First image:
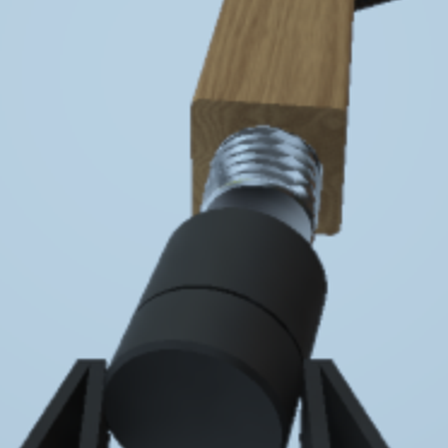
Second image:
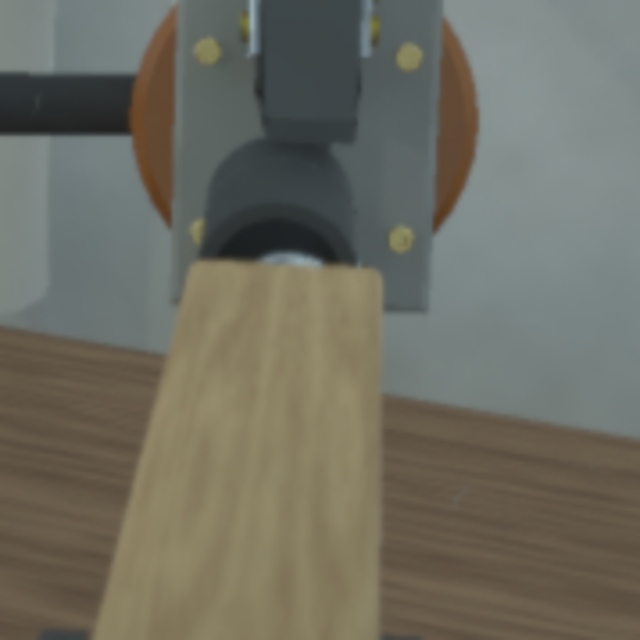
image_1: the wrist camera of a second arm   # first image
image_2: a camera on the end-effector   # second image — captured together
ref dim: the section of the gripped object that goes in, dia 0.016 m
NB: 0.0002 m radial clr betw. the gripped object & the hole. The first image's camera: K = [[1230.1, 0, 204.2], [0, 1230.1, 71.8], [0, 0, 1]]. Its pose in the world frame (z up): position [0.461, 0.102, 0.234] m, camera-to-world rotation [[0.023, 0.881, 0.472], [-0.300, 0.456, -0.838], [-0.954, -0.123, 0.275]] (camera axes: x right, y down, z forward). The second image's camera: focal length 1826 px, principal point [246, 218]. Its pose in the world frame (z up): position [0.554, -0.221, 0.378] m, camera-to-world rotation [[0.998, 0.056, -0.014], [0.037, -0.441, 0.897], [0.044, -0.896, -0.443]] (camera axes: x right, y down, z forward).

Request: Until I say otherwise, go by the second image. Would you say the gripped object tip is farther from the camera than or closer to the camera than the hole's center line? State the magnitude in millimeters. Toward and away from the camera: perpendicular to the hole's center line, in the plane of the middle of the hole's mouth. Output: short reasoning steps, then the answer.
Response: The second image: tip at [287, 313], hole at [276, 277]
The first image: tip at [256, 229], hole at [243, 278]
Let g be the gap along the axis, d the offset away from the second image's camera, and s the offset to the right in the second image
s ≈ 1.6 mm
In the second image it looks 4.3 mm out along the axis: 0.42 g + 0.91 d - 0.01 s = 4.3
In the first image it looks 6.5 mm out along the axis: 0.64 g + 0.2 d - 0.74 s = 6.5
Solving: g = 12.3 mm, d = -0.9 mm
=> Closer, 0.9 mm

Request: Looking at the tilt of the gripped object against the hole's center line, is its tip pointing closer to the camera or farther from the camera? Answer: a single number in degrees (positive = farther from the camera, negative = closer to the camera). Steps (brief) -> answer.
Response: If it were straight, the gripped object would be seen about 26° from end-on
It's seen about 20° from end-on
Its back end leans 26 - 20 = 6° closer to the camera, so its tip points farther from the camera
=> 6
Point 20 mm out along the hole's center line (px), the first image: [275, 189]
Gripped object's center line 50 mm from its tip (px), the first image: [287, 47]
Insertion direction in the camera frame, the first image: [-0.25, 0.46, -0.85]
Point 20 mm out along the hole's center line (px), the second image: [273, 348]
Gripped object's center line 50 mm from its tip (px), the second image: [265, 489]
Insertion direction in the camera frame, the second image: [0.03, -0.39, 0.92]
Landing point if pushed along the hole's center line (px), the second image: [289, 270]
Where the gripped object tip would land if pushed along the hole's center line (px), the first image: [235, 286]
